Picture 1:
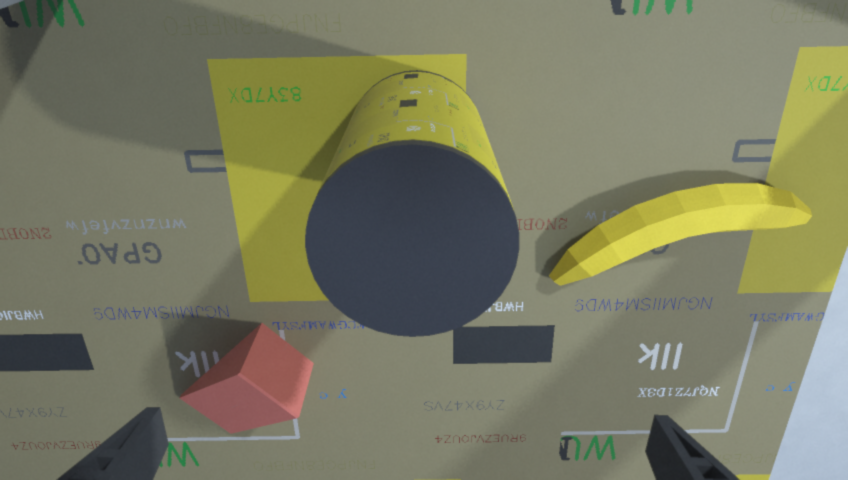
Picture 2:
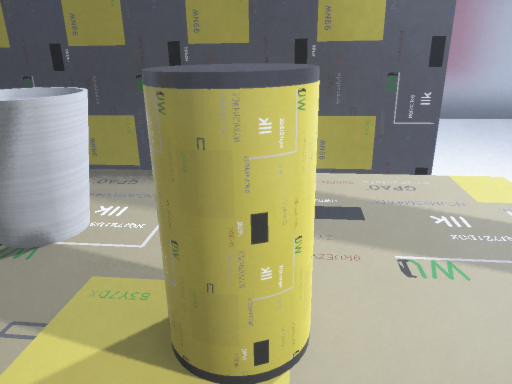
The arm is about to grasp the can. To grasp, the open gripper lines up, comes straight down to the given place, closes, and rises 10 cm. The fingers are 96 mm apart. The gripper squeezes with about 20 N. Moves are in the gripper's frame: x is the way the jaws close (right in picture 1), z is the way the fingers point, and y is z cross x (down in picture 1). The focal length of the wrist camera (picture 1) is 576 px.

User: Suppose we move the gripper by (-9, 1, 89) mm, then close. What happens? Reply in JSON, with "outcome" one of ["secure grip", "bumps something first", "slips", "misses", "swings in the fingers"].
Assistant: {"outcome": "secure grip"}

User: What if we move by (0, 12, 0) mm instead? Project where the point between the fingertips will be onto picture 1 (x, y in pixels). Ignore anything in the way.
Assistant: (407, 474)

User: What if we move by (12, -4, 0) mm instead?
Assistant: (470, 414)

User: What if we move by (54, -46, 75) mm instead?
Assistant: (607, 114)

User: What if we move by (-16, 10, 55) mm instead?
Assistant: (357, 315)

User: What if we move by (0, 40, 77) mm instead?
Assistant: (412, 355)
